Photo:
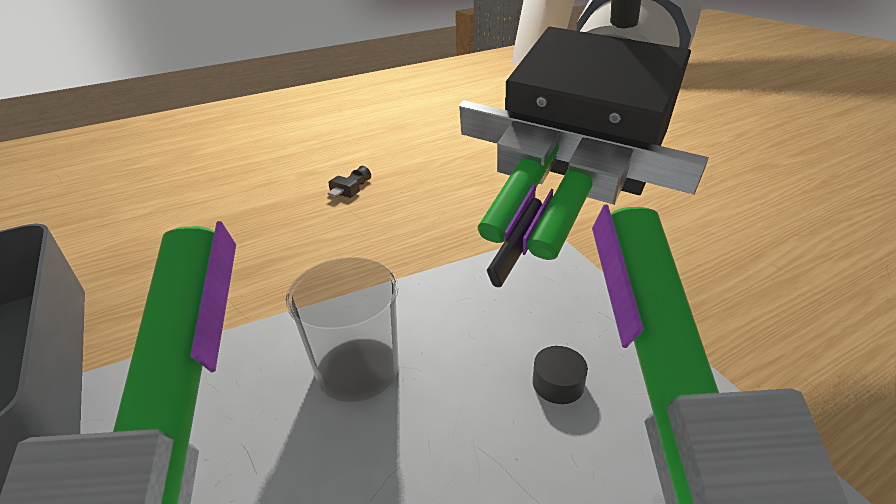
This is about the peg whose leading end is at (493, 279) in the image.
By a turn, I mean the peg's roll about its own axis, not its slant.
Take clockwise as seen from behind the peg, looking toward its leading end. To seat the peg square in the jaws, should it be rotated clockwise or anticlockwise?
Anticlockwise

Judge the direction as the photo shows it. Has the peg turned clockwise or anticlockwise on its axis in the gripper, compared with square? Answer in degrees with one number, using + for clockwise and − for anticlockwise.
-17

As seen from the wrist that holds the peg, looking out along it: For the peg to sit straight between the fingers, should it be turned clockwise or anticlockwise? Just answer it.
Anticlockwise
